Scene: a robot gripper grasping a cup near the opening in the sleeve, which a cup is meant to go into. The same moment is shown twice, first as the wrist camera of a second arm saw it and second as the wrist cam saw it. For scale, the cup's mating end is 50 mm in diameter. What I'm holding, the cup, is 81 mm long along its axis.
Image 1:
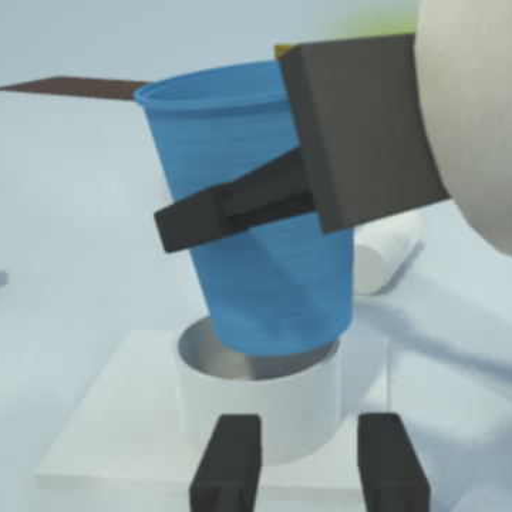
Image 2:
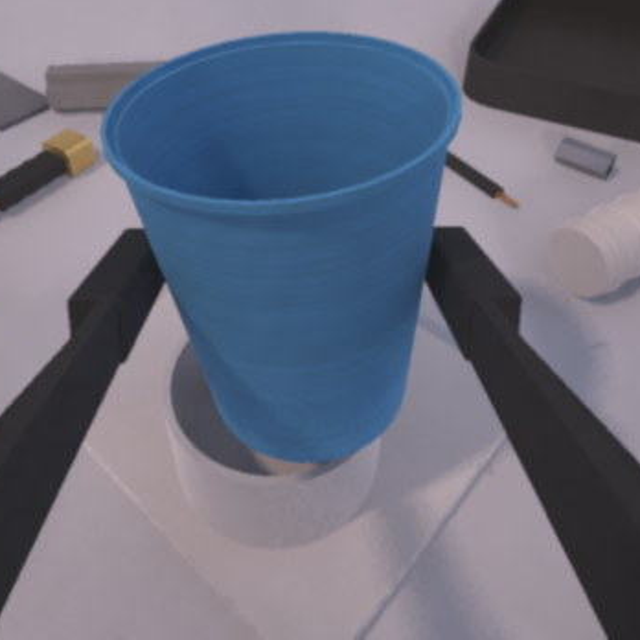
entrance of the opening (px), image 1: [256, 339]
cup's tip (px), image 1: [283, 320]
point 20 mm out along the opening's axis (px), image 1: [252, 289]
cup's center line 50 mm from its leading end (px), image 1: [263, 182]
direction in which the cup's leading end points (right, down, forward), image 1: [0.11, 0.84, 0.54]
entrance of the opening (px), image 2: [274, 377]
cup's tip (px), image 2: [309, 376]
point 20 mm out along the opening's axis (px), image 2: [272, 329]
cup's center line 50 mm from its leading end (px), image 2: [293, 228]
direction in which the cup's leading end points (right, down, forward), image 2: [0.08, 0.81, 0.58]
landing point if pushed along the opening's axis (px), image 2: [309, 391]
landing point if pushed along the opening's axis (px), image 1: [284, 336]

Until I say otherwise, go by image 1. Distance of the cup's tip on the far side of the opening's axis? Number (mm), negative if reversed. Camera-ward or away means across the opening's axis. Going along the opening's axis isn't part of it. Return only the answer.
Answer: +1.4

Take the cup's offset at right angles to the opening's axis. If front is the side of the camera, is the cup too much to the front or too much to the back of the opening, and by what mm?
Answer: Too much to the back, 1.4 mm.

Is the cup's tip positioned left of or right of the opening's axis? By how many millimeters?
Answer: right, 10.4 mm

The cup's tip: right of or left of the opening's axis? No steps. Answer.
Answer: right

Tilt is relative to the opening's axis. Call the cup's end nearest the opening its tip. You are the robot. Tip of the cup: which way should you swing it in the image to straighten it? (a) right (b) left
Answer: b

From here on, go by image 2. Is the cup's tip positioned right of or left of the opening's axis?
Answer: right

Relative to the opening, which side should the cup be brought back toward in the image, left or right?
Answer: Left

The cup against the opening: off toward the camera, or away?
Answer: toward the camera
